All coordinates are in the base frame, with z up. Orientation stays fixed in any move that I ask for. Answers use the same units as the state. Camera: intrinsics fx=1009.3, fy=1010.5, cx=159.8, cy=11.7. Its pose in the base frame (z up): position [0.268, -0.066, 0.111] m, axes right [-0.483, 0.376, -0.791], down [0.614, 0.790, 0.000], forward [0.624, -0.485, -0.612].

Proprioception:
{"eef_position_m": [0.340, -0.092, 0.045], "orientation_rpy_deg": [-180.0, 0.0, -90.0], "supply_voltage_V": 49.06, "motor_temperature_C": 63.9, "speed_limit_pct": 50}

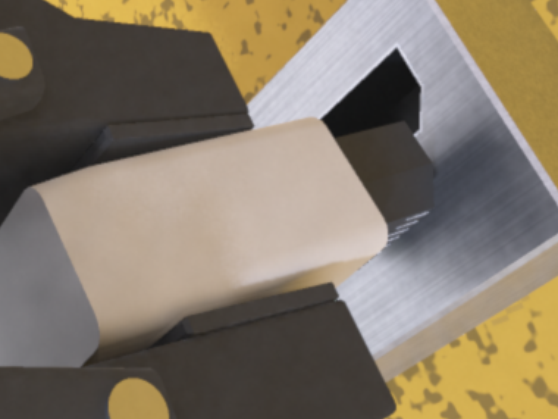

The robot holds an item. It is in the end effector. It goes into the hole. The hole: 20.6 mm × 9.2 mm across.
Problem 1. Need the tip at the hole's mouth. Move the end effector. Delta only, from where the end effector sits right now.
[0.000, -0.009, -0.004]

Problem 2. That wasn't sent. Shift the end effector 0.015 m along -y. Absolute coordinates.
[0.340, -0.107, 0.045]
